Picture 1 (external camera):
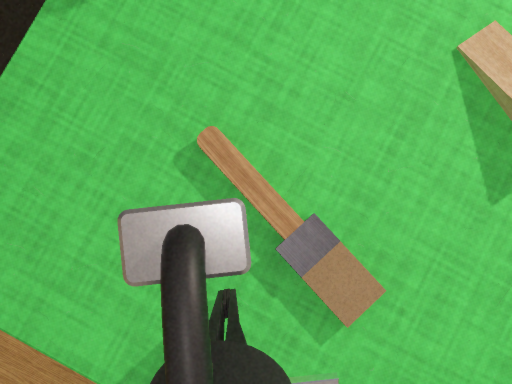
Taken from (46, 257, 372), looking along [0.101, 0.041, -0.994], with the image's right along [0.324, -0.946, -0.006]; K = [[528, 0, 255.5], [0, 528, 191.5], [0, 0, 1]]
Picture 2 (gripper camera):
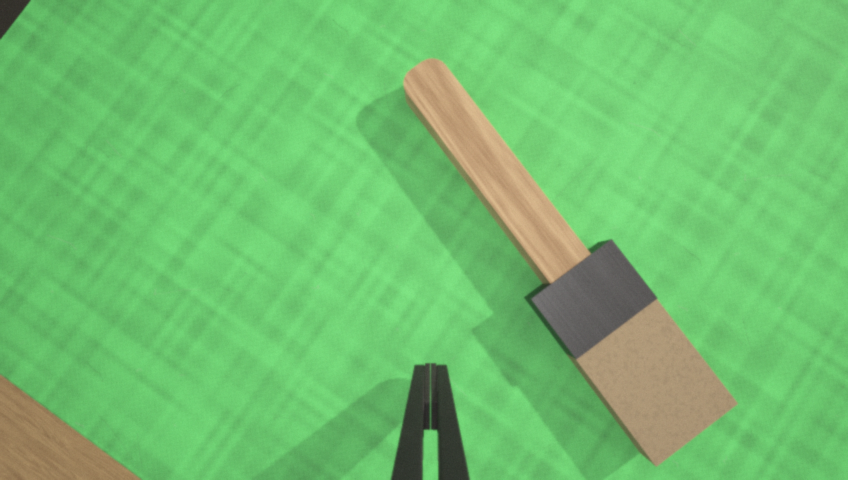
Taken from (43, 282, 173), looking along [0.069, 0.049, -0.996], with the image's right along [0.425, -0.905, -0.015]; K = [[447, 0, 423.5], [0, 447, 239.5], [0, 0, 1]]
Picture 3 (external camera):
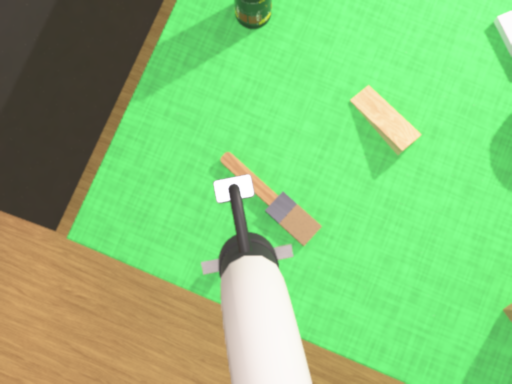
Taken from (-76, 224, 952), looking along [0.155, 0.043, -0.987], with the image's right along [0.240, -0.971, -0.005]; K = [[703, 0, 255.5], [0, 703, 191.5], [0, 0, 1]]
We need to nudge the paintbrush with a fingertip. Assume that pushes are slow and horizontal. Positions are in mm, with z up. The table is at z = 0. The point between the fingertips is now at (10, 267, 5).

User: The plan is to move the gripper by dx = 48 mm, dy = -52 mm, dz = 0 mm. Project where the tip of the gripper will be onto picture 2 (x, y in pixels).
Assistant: (614, 316)

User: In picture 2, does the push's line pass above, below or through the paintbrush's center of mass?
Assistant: Below it

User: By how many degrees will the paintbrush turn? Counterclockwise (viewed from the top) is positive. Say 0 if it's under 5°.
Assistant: 19

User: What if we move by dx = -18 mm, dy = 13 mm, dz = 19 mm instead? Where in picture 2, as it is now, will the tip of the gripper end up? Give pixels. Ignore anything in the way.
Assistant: (372, 422)

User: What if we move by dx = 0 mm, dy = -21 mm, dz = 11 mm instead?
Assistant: (485, 409)
